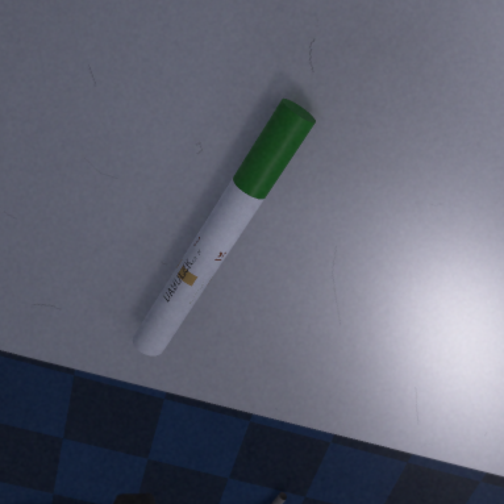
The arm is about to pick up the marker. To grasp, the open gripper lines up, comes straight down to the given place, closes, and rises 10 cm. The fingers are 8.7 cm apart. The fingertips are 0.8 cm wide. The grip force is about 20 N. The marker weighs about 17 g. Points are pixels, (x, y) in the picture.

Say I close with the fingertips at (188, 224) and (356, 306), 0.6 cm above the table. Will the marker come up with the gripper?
Yes
